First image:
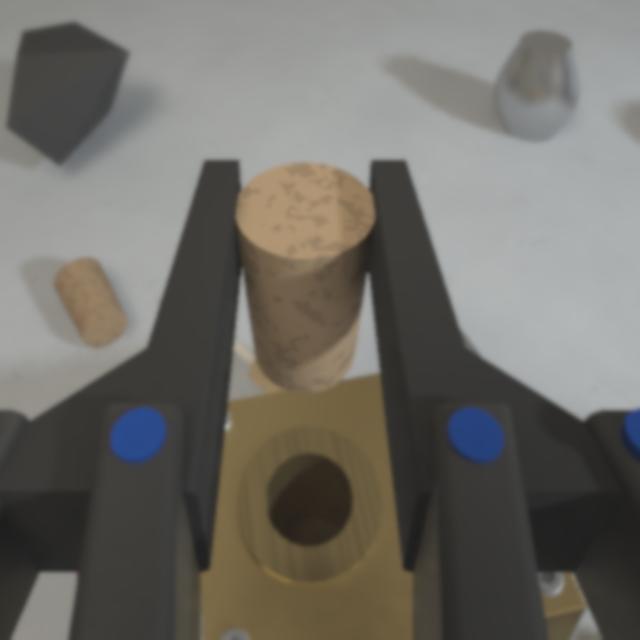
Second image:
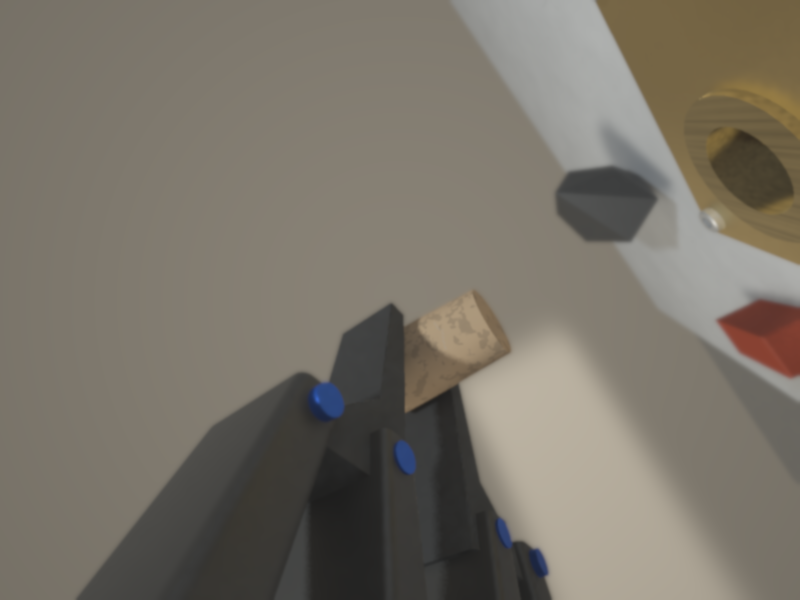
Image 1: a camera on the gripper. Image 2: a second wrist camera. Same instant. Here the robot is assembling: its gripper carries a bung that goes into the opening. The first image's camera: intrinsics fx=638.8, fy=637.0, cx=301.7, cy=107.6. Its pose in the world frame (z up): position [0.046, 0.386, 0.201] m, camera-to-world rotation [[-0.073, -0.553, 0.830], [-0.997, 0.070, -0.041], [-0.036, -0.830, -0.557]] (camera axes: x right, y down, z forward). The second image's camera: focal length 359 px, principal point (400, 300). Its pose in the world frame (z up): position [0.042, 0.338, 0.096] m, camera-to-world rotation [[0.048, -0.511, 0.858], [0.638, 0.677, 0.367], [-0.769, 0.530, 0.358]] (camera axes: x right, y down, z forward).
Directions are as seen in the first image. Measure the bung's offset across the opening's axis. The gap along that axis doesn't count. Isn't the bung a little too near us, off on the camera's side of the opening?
Yes

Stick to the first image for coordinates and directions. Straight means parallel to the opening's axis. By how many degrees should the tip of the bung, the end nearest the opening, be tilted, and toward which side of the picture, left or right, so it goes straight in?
2° to the right

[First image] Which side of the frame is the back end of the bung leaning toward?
Right

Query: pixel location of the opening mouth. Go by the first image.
(309, 497)

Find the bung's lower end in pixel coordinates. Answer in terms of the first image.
(304, 346)

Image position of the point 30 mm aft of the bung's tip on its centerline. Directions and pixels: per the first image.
(305, 209)

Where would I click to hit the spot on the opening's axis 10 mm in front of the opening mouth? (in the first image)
(307, 472)

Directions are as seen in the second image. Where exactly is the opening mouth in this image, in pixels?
(745, 171)

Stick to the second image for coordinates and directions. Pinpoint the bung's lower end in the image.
(492, 320)

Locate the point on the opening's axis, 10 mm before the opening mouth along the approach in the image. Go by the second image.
(685, 207)

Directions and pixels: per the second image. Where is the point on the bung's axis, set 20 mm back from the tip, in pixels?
(419, 360)

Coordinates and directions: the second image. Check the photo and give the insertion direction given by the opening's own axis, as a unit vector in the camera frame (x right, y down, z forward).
[0.77, -0.53, -0.36]

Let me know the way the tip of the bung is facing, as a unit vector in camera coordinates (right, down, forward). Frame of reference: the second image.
[0.79, -0.51, -0.34]

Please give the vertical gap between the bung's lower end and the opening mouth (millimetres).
51.3 mm

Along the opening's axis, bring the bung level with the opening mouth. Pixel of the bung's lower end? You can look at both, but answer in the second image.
(747, 168)

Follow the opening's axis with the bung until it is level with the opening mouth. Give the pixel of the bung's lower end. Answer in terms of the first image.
(313, 500)
